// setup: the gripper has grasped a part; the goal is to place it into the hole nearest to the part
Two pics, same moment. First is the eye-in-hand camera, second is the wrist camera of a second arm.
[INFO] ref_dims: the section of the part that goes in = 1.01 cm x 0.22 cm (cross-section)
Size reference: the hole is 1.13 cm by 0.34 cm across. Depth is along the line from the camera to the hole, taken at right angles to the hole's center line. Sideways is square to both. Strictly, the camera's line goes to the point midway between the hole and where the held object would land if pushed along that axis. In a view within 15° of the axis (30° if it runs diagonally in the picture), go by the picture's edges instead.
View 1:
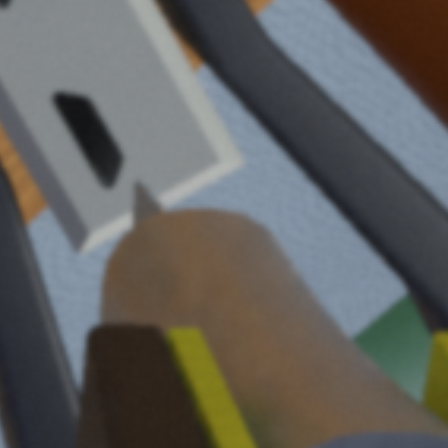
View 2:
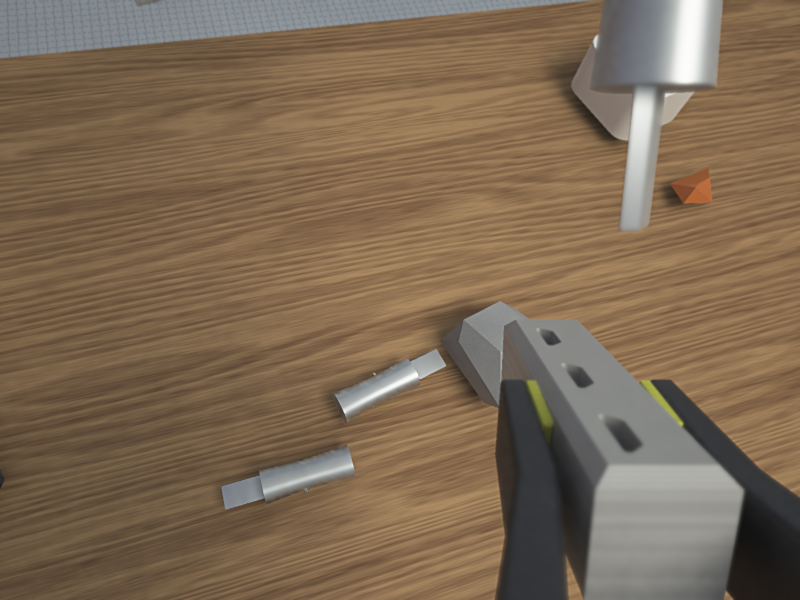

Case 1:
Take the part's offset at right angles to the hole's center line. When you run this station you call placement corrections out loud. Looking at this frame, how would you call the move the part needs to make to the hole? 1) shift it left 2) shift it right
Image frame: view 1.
2
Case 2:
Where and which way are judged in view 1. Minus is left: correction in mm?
1.1 mm
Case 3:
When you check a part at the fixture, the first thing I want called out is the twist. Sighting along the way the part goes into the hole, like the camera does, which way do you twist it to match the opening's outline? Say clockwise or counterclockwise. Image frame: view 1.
counterclockwise
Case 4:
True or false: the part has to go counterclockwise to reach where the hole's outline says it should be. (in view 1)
True.
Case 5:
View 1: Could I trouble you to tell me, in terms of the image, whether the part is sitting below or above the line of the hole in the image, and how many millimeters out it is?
Below, 0.9 mm
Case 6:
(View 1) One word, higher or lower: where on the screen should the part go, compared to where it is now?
higher
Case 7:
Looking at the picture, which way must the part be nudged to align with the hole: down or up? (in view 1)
Up
